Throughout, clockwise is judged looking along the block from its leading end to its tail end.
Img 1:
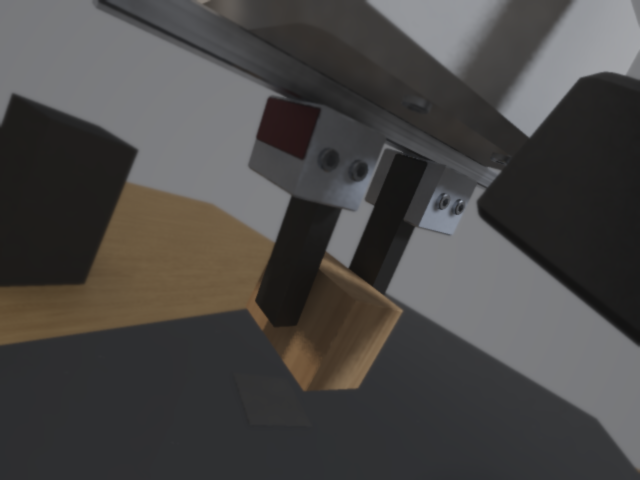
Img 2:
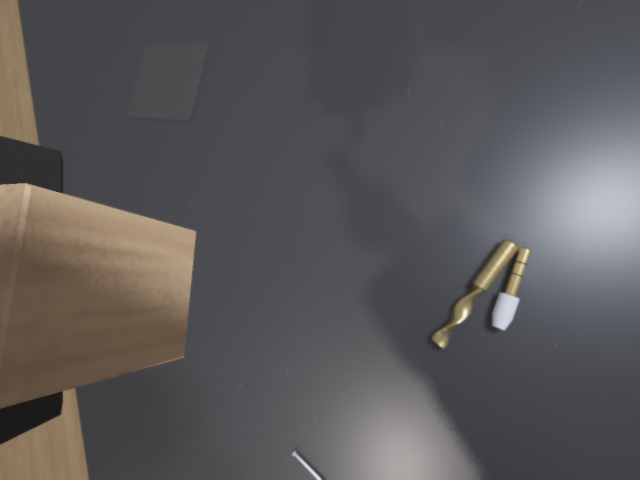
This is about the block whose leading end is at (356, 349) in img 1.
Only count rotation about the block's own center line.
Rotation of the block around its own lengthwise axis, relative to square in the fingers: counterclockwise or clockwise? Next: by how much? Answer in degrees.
clockwise, 9°
